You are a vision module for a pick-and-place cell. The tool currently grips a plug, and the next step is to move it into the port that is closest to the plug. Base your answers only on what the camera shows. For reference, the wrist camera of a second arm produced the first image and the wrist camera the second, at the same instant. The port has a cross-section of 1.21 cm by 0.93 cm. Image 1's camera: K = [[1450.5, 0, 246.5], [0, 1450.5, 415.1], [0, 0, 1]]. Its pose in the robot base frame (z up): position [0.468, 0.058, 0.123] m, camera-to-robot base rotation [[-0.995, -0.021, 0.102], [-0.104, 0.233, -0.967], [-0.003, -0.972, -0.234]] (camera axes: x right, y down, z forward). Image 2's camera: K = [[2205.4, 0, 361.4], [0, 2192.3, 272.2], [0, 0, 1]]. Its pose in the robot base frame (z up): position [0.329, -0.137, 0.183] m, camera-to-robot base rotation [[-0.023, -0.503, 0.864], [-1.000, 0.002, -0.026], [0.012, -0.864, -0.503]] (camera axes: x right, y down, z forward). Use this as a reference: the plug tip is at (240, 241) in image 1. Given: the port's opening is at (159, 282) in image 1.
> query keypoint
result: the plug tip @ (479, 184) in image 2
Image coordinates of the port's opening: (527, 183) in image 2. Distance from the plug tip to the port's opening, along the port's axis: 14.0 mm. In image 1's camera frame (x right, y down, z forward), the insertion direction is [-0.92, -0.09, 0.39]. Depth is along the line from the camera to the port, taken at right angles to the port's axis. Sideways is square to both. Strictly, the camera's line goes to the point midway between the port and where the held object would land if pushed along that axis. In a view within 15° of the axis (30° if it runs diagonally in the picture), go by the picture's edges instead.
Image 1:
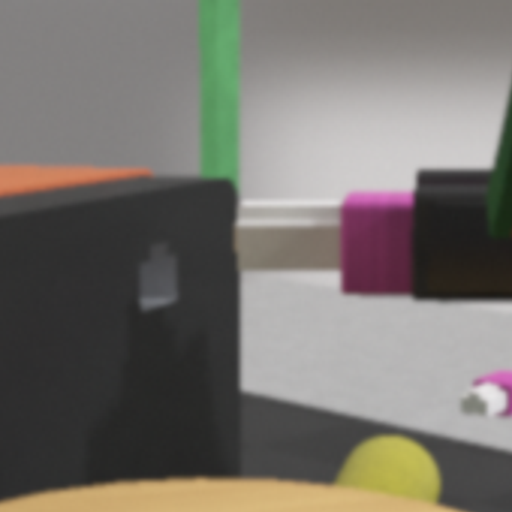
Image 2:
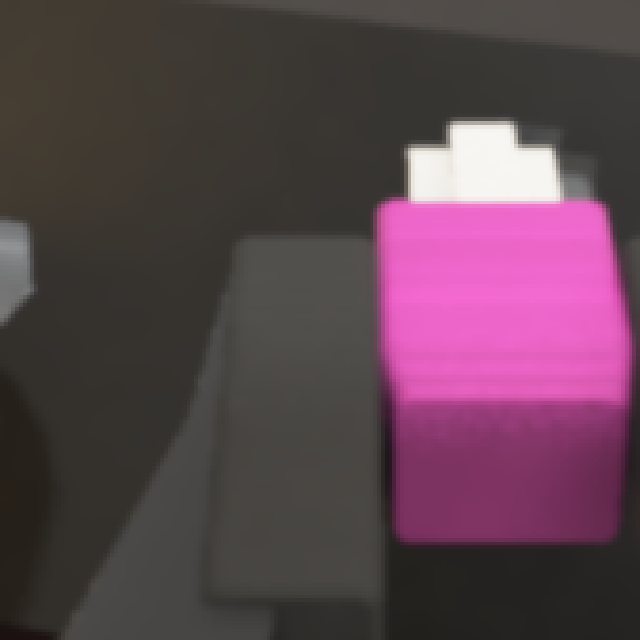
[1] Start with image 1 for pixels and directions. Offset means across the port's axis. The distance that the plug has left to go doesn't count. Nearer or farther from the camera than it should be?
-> nearer
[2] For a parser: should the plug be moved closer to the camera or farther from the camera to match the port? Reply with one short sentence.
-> It should be moved farther from the camera.
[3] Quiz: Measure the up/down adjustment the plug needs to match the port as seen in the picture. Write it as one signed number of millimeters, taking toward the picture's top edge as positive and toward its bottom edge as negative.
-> -6.6 mm
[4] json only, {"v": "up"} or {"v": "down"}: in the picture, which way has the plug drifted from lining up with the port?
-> {"v": "up"}
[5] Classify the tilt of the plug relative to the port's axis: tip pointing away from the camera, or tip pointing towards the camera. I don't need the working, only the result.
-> Towards
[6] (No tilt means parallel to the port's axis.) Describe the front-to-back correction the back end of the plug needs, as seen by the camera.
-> Leaning toward the camera
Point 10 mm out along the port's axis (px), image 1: (219, 285)
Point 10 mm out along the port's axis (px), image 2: (502, 235)
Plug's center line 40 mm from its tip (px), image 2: (507, 456)
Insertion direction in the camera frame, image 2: [0.28, -0.48, 0.83]
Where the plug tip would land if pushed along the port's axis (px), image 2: (516, 113)
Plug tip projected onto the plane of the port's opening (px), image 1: (154, 237)
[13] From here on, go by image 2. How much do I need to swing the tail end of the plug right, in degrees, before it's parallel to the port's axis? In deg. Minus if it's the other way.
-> -15
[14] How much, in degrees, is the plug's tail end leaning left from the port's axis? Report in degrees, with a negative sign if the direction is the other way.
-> -15
